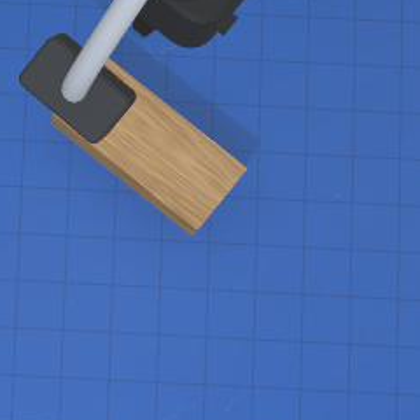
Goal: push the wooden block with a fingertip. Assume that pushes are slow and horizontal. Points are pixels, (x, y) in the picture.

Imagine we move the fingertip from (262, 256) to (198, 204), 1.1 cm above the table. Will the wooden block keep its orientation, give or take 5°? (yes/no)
yes
